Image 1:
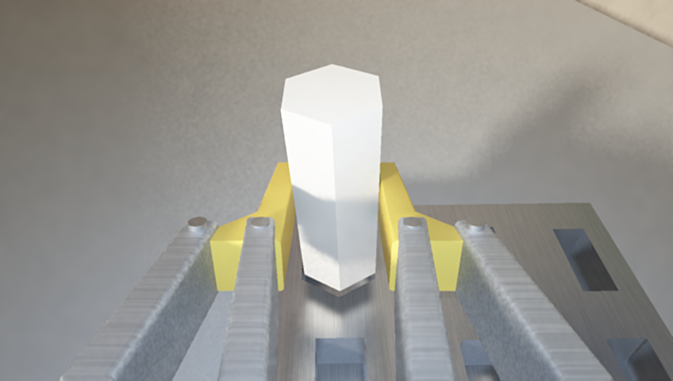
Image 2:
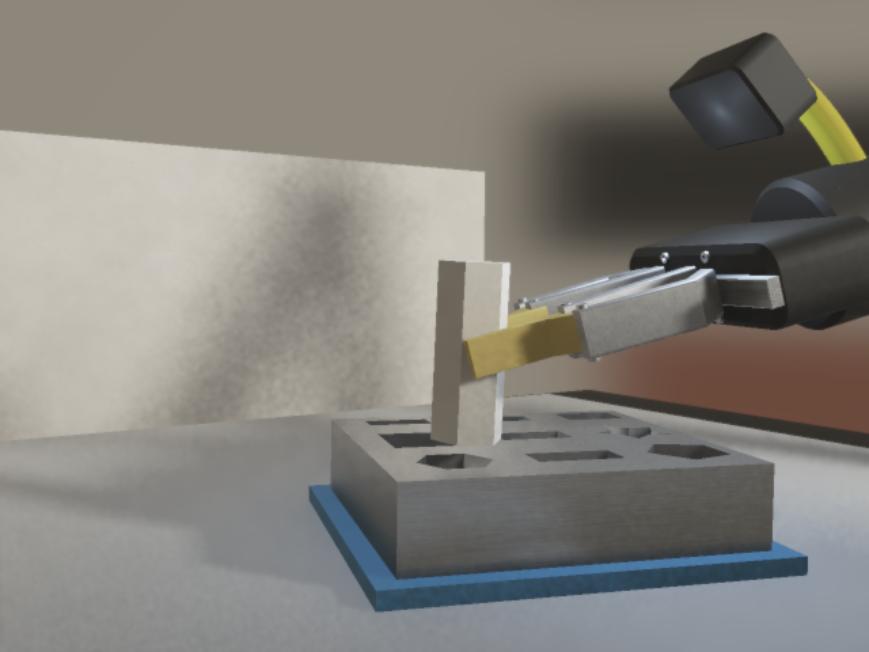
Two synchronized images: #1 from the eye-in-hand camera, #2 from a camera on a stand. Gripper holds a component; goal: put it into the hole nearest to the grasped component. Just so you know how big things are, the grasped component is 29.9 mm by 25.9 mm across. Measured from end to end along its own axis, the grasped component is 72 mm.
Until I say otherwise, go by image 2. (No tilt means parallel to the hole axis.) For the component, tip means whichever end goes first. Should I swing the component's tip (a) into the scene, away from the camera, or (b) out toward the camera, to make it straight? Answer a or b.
b
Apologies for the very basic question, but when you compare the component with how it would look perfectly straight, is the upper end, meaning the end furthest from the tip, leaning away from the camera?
No
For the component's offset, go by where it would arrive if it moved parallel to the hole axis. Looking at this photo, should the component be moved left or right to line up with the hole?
It should be moved left.
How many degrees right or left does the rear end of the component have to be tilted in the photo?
2° left.
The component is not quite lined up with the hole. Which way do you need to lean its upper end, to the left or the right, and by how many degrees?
To the left, 2°
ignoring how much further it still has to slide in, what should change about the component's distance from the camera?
make it closer
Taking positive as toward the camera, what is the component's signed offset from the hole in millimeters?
-1.8 mm
